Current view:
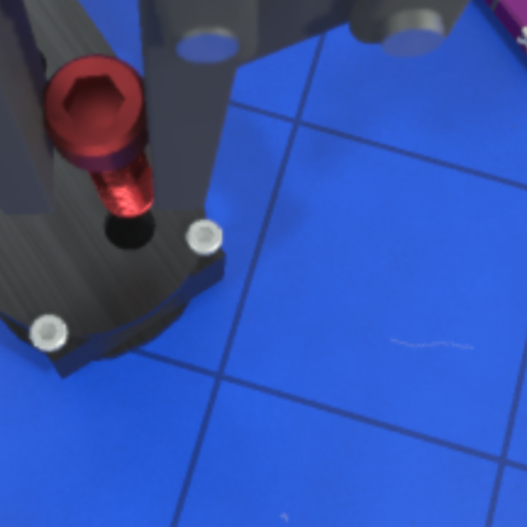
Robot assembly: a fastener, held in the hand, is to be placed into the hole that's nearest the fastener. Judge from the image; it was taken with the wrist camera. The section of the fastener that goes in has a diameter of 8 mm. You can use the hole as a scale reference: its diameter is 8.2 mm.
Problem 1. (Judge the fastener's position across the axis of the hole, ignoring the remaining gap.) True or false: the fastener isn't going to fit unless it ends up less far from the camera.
False

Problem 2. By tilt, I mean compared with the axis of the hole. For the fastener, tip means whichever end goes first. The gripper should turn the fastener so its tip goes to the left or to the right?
So the tip goes to the left.

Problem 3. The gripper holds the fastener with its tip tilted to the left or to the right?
The tip is tilted to the right.

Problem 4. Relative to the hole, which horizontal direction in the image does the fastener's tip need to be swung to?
Left
